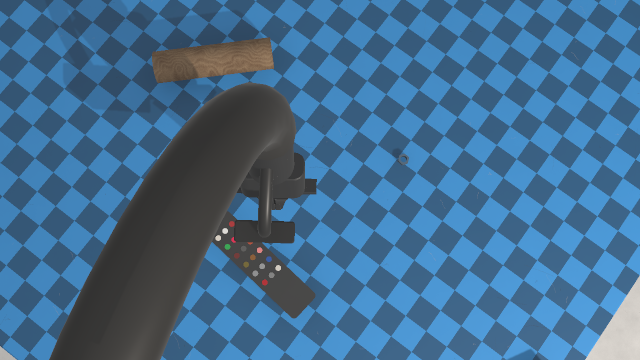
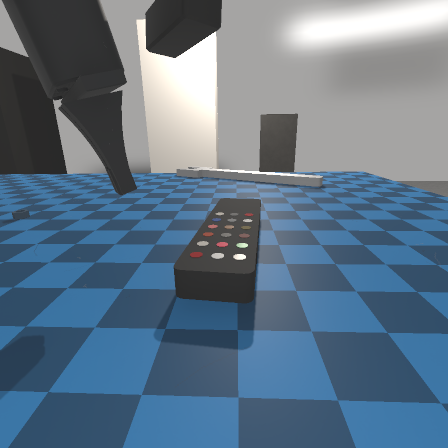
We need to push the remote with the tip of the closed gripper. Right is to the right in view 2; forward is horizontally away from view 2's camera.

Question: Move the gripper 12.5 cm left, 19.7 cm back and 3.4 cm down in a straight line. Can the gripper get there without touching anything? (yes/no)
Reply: no
